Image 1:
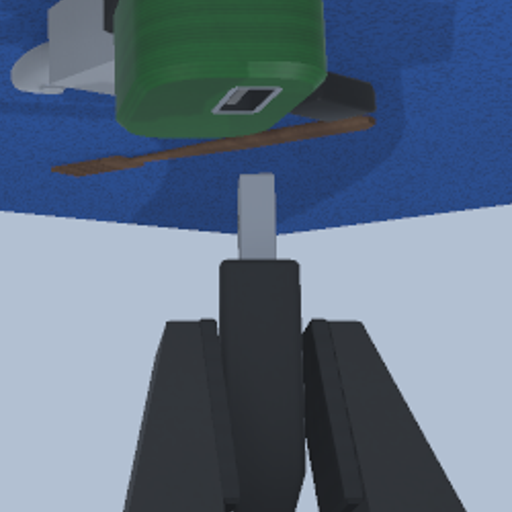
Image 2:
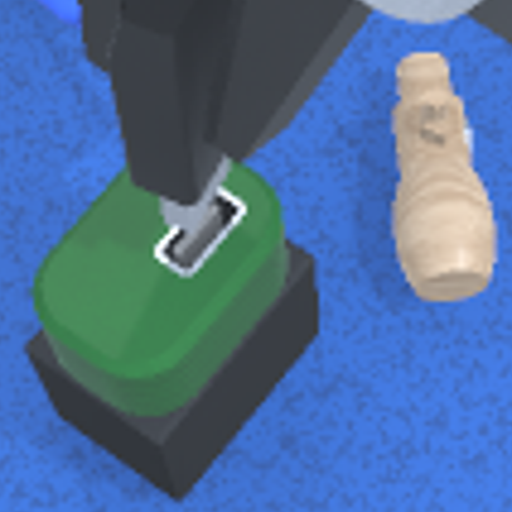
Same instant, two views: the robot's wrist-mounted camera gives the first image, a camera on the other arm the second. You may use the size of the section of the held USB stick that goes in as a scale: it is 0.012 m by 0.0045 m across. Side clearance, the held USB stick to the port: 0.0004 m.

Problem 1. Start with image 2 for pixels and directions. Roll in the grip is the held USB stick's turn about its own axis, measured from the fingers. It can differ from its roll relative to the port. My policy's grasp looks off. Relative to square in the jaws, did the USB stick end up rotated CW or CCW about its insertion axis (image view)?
CCW
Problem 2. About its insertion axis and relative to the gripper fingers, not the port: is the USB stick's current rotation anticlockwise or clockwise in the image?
anticlockwise
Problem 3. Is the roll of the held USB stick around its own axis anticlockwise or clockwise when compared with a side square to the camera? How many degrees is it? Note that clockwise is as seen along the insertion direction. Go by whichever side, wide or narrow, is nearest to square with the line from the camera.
clockwise, 33 degrees
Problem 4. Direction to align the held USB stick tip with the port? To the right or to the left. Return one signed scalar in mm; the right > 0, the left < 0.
-1
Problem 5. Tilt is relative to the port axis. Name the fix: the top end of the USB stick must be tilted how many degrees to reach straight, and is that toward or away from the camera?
5 degrees toward the camera
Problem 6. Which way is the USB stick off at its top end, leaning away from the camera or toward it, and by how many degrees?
Away from the camera, 5°
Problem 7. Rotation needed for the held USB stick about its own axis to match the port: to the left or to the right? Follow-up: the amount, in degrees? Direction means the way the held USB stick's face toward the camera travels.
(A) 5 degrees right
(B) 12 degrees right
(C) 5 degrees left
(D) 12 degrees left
D
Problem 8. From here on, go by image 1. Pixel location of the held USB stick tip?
(255, 184)
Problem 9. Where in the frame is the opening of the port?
(245, 100)
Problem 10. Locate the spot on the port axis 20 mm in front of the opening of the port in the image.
(251, 242)
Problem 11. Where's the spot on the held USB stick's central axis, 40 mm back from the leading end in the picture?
(261, 485)
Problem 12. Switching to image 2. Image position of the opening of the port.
(200, 230)
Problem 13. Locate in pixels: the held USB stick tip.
(197, 195)
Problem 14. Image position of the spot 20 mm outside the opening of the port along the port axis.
(187, 164)
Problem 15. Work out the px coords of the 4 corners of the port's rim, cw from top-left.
(213, 189), (241, 208), (187, 272), (159, 252)
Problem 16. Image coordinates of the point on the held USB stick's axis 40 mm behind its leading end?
(171, 10)
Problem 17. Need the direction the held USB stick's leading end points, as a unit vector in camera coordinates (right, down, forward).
[-0.02, 0.33, 0.94]
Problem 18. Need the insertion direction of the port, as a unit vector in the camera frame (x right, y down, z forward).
[-0.01, 0.25, 0.97]
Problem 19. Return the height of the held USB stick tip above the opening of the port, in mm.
12 mm
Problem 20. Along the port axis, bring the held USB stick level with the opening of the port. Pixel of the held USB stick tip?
(205, 233)
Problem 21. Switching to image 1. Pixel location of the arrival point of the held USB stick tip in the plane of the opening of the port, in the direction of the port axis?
(251, 100)
